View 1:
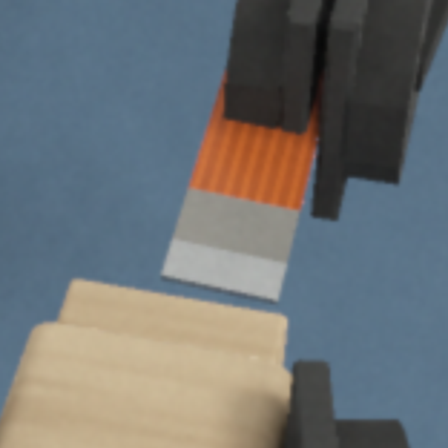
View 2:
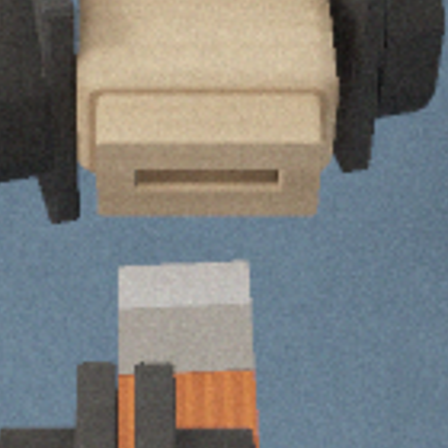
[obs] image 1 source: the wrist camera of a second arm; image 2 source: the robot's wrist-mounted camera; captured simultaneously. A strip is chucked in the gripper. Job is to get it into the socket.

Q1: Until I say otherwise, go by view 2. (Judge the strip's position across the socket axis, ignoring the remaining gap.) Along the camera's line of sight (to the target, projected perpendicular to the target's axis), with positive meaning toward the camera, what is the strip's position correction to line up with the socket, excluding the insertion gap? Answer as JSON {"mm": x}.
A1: {"mm": 2}
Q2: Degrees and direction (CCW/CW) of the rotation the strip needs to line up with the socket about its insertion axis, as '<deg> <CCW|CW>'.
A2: 4 CW
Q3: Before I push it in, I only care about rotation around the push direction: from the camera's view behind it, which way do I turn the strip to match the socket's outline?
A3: Clockwise
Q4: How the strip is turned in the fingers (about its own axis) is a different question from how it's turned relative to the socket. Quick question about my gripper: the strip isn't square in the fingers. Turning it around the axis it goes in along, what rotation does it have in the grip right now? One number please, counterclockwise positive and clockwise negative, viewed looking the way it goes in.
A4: 4°
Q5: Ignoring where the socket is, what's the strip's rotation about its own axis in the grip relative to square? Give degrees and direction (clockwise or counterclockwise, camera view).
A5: 4° counterclockwise
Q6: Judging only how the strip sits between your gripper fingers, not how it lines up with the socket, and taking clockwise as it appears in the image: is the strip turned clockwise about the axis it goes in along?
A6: No
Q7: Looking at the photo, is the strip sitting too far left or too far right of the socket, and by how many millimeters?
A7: Too far left, 2 mm
